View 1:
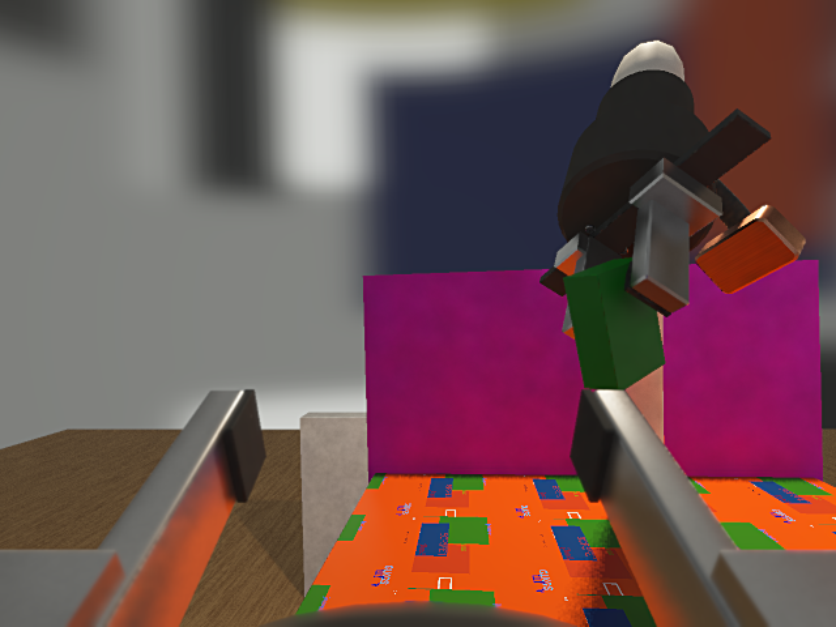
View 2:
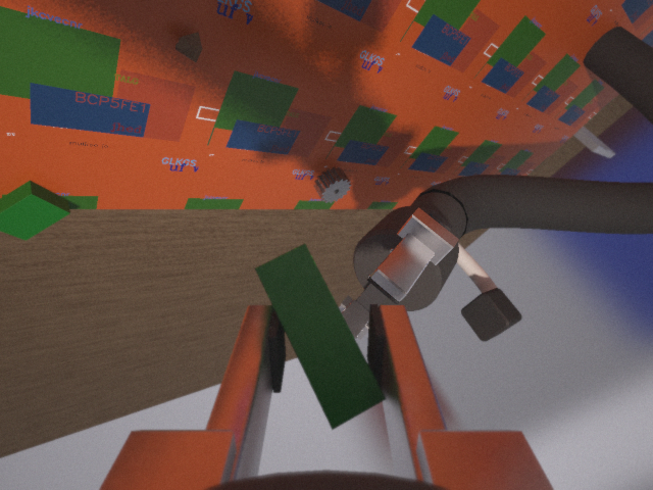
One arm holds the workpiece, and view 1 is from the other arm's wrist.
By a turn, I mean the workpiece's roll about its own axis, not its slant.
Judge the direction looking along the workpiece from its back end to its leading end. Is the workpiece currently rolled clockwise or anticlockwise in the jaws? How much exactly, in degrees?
Anticlockwise, 27.5 deg
